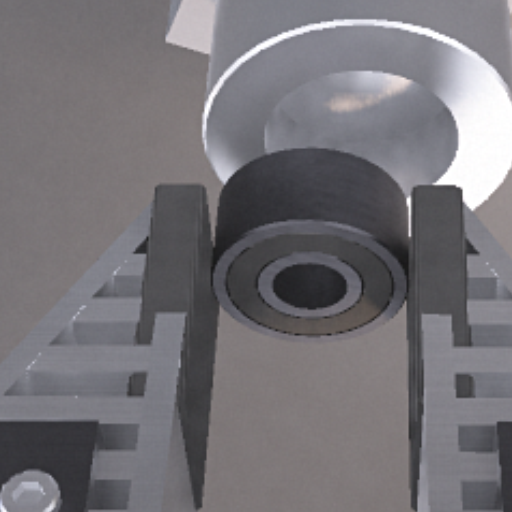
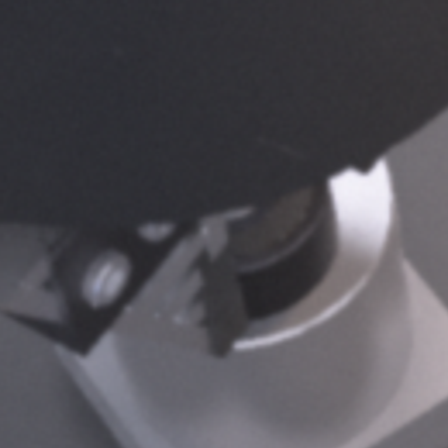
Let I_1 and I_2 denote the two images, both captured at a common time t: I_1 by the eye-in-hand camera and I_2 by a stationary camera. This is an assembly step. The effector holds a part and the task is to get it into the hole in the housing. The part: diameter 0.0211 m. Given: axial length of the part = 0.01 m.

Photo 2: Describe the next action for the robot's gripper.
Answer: Move the part 7.7 mm away from the camera. Then guide it straight in.
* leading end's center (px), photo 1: (313, 213)
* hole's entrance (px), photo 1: (361, 142)
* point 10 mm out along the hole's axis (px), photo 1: (361, 210)
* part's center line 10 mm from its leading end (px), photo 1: (309, 284)
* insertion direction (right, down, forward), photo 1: [0.00, -0.75, 0.66]
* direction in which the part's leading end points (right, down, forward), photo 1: [0.01, -0.75, 0.66]
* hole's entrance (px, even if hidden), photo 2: (235, 210)
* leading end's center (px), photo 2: (242, 238)
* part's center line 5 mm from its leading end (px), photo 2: (235, 213)
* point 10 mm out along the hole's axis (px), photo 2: (223, 158)
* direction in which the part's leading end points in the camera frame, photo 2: [0.02, 0.56, 0.83]
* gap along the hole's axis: 5.6 mm
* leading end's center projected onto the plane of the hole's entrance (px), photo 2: (248, 266)
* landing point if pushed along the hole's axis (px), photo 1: (314, 175)
